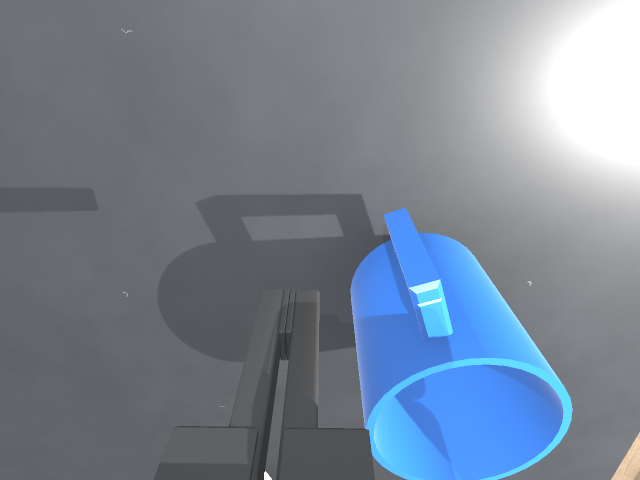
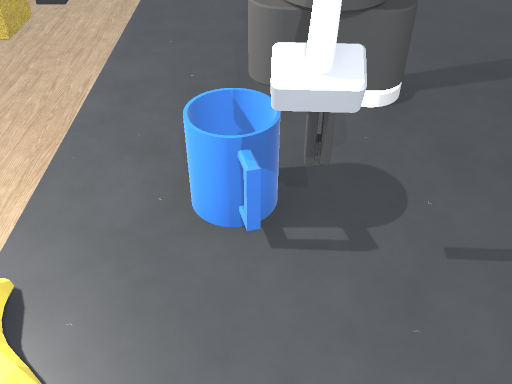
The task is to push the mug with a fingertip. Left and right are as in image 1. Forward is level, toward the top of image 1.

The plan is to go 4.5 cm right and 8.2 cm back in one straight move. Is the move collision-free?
No.
